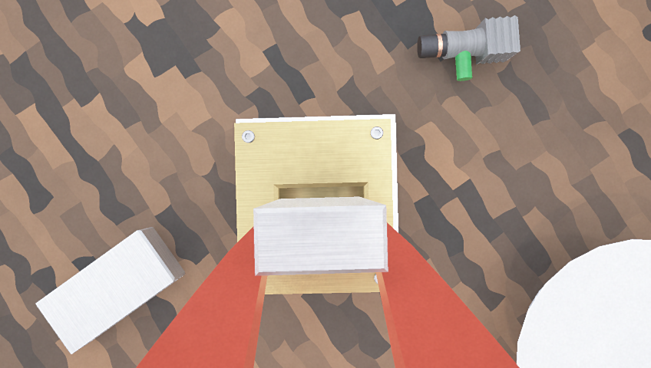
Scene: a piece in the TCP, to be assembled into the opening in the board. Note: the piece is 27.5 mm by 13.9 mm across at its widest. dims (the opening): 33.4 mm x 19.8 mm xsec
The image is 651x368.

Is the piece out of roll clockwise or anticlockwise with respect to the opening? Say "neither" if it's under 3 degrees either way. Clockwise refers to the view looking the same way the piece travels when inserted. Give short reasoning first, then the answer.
Across its tip, its midline runs from (283, 218) to (356, 216)
Matched to the opening, that would run from (283, 218) to (356, 216)
So it's rolled about 0°
Answer: neither

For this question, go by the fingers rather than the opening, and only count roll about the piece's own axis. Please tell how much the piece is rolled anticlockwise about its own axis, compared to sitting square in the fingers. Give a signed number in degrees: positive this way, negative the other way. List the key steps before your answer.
Across its tip, its midline runs from (283, 218) to (356, 216)
Square in the fingers, that would run from (283, 218) to (356, 216)
So it's rolled about 0°
Answer: 0

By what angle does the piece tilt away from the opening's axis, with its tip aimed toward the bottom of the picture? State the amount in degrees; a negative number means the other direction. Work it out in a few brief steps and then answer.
Tip at (320, 217)
50 mm back along its center line: (320, 236)
If it were straight, that would be at (312, 236)
The difference has a component of 0.9 px toward the top of the picture
At about 4.44 px/mm, that's 0.9 / 4.44 = 0.2 mm
Its back end leans asin(0.2 / 50) = 0° that way
Answer: 0
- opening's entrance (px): (321, 212)
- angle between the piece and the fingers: 27 degrees
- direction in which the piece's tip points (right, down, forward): [-0.02, 0.00, 1.00]
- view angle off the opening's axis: 5 degrees

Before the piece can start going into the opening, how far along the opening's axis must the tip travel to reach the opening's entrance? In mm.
Hard to tell when looking along the axis: probably 10 to 27 mm. A look from the side would help.
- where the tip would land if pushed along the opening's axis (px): (321, 214)
